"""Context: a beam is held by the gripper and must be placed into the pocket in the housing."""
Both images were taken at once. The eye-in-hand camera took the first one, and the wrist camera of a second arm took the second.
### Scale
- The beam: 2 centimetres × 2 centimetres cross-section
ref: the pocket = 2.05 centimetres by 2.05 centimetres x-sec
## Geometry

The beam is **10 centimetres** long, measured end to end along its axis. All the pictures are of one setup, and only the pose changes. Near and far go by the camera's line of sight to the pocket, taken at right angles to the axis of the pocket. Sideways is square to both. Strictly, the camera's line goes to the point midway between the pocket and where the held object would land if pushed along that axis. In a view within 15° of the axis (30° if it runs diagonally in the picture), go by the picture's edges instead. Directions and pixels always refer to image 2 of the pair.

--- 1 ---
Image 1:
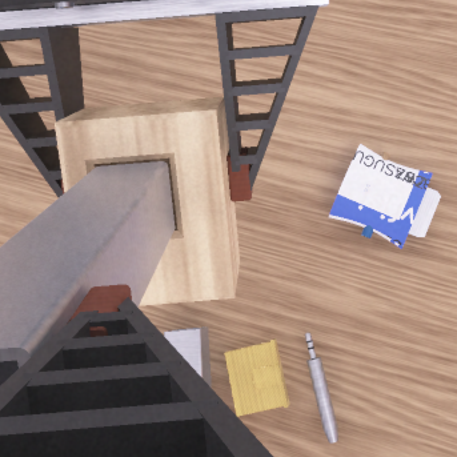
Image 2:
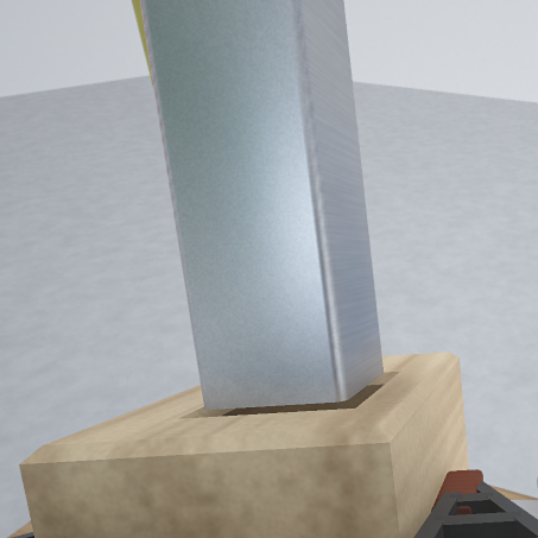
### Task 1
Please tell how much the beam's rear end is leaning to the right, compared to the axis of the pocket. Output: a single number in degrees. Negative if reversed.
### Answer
0.0
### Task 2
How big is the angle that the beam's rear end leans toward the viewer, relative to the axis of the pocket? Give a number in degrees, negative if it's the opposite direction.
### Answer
0.0
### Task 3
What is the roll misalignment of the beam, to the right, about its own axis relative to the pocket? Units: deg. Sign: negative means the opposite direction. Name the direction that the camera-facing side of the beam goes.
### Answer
0.0

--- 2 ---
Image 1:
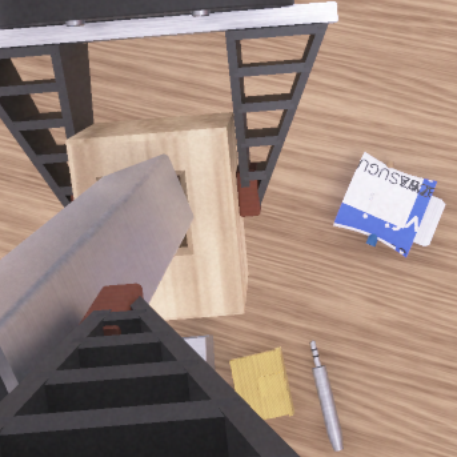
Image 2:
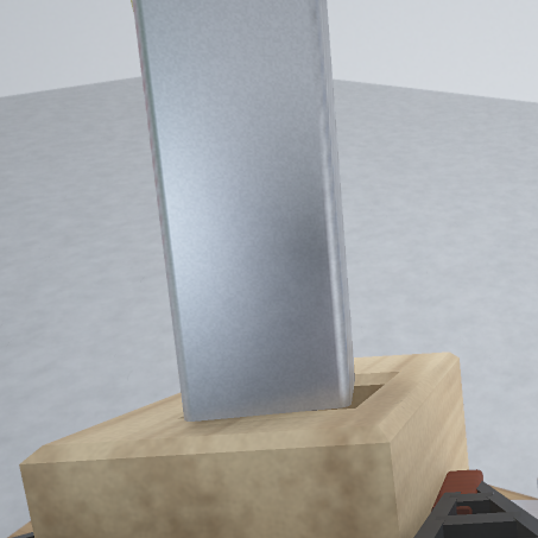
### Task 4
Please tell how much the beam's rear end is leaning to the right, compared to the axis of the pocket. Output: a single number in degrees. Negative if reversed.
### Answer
2.0
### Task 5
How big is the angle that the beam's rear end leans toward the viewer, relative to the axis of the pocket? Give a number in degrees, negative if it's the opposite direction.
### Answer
1.0
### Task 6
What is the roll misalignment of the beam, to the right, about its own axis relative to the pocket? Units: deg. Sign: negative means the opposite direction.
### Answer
16.5
